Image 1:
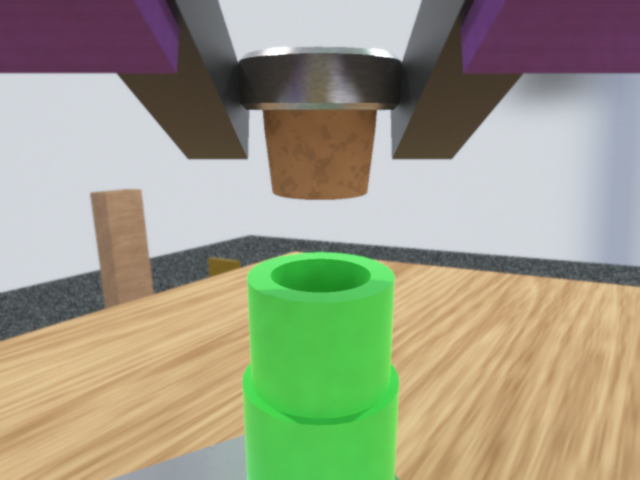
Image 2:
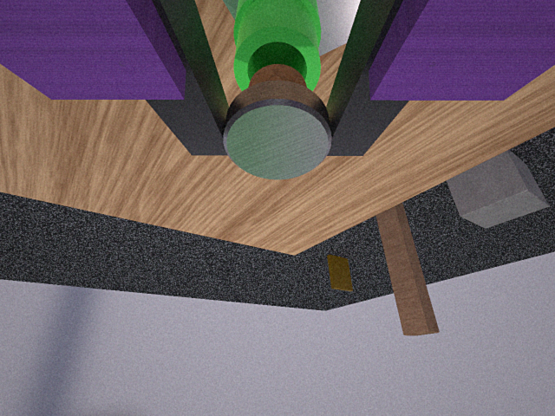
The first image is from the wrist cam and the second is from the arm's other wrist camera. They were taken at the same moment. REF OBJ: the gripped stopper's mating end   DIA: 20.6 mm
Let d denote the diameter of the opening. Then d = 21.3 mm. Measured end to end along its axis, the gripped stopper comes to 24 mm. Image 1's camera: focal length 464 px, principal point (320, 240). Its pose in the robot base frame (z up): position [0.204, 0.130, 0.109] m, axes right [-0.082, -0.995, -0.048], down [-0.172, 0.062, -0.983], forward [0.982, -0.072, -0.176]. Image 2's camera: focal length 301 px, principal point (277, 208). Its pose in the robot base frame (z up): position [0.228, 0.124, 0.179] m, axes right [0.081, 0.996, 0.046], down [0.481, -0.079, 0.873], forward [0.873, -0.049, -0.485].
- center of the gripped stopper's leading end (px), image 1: (319, 191)
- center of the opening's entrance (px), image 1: (320, 273)
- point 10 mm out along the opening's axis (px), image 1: (320, 228)
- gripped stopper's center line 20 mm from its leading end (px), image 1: (319, 81)
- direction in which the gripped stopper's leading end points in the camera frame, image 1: [0.00, 0.96, 0.26]
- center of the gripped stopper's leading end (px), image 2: (277, 92)
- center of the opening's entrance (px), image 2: (277, 72)
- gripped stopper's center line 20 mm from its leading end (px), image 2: (277, 136)
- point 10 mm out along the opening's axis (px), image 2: (277, 88)
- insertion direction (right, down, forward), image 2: [0.00, -0.83, 0.56]
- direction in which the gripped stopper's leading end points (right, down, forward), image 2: [0.00, -0.83, 0.56]
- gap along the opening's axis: 0.0183 m
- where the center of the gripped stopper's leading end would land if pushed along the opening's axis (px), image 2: (277, 59)
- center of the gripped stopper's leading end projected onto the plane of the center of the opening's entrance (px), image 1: (319, 281)
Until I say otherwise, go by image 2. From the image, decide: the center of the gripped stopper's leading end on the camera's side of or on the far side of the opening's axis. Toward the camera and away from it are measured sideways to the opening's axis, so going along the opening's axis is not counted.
camera's side
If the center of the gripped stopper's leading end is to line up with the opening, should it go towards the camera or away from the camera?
away
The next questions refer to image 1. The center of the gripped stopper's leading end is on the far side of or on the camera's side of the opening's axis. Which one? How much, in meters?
camera's side, 0.0046 m
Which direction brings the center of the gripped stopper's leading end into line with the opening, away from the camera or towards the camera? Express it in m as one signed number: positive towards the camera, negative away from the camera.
-0.0046
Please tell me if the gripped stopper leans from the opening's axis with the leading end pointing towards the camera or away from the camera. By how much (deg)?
0 degrees
